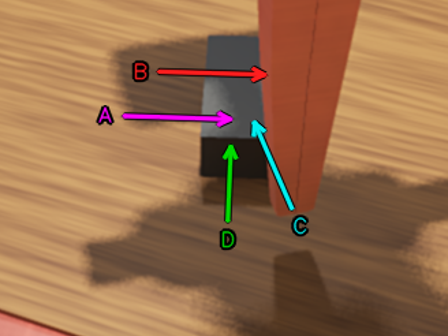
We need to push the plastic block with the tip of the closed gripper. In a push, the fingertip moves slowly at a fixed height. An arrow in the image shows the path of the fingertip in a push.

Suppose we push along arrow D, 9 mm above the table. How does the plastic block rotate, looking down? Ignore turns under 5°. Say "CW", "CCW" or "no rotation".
no rotation
